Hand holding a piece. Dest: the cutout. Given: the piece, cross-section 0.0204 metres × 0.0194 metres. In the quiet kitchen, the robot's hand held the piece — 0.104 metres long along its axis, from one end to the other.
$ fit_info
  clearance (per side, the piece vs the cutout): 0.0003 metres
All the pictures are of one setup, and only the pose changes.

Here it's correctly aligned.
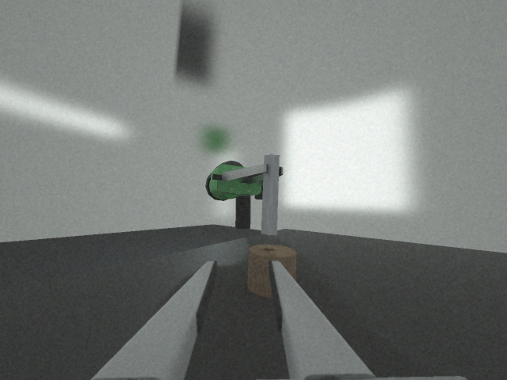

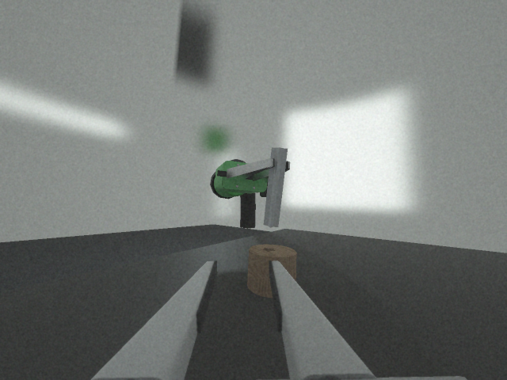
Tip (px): (271, 225)
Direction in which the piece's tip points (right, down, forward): [-0.09, 0.98, 0.16]

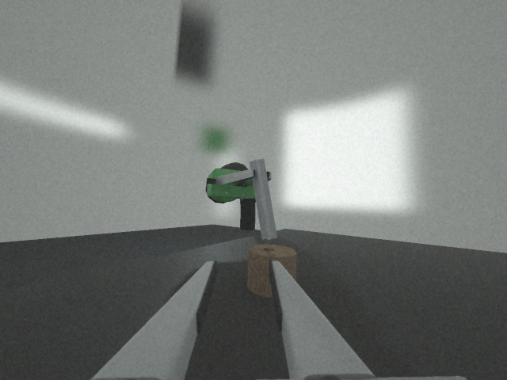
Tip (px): (270, 237)
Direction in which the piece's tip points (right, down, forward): [0.17, 0.99, -0.01]

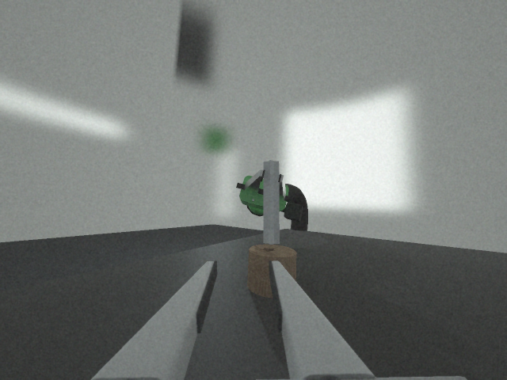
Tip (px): (271, 242)
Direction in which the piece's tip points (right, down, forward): [-0.01, 1.00, -0.09]

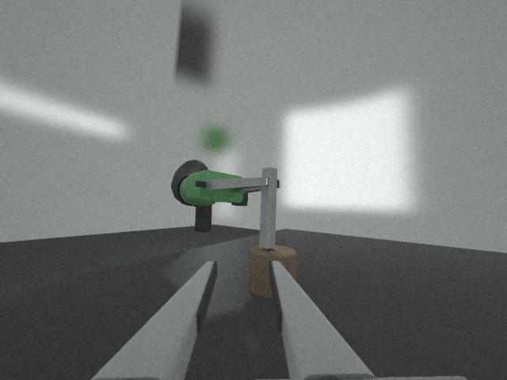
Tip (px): (267, 247)
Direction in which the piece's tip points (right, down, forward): [-0.04, 0.99, -0.10]
